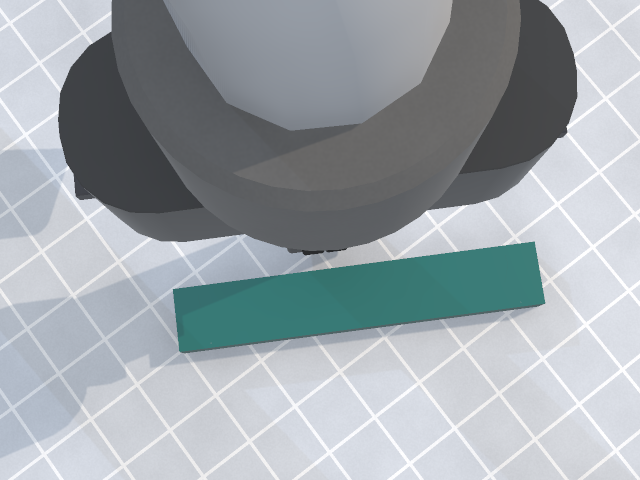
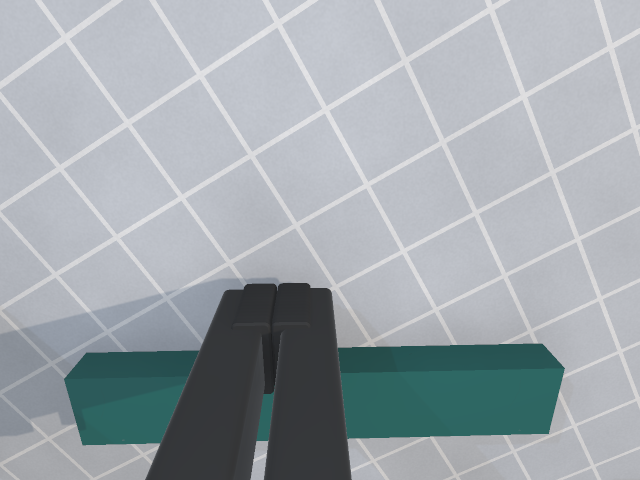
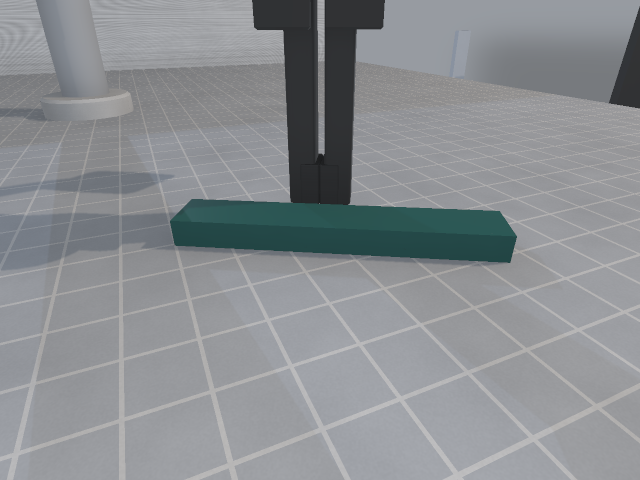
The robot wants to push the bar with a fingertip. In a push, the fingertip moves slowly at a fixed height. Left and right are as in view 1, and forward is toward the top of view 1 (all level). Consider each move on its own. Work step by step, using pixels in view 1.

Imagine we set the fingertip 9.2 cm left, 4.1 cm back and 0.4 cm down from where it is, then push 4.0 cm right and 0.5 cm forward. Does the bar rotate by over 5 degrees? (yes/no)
Center of mass: (358, 297)
Path: (95, 329) to (193, 316)
Looking along the push, its line passes 0.2 cm left of the center of mass.
That leaves almost no lever to turn it.
Answer: no

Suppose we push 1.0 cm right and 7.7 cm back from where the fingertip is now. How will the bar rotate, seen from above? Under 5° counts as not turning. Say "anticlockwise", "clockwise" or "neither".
Center of mass: (358, 297)
Path: (322, 228) to (347, 419)
Looking along the push, its line passes 1.1 cm right of the center of mass.
Pushing on the right turns it counterclockwise.
Answer: anticlockwise

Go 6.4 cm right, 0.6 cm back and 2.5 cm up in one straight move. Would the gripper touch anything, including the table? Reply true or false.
Path of the gripper's tip: (322, 228) to (489, 232)
Height above the table: 0.8 cm to 3.3 cm
Nothing is in the way.
Answer: false

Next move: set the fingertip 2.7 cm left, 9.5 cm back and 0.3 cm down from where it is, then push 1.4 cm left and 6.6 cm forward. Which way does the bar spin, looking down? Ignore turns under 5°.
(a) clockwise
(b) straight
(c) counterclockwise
Center of mass: (358, 297)
Path: (254, 465) to (221, 298)
Looking along the push, its line passes 5.5 cm left of the center of mass.
Pushing on the left turns it clockwise.
Answer: a

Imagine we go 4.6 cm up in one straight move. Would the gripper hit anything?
Path of the gripper's tip: (322, 228) to (321, 205)
Height above the table: 0.8 cm to 5.4 cm
Nothing is in the way.
Answer: No.

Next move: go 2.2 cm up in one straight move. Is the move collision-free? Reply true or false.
Path of the gripper's tip: (322, 228) to (321, 217)
Height above the table: 0.8 cm to 3.1 cm
Nothing is in the way.
Answer: true

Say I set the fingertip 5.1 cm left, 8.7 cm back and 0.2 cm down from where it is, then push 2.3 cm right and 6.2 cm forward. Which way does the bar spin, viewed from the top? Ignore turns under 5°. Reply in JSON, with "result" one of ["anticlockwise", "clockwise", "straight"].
Center of mass: (358, 297)
Path: (193, 445) to (253, 291)
Looking along the push, its line passes 4.1 cm left of the center of mass.
Pushing on the left turns it clockwise.
Answer: {"result": "clockwise"}

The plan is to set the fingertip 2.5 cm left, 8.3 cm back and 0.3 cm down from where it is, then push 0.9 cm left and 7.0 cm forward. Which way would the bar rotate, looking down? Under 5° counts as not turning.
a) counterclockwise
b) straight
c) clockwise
Center of mass: (358, 297)
Path: (258, 434) to (238, 260)
Looking along the push, its line passes 4.7 cm left of the center of mass.
Pushing on the left turns it clockwise.
Answer: c
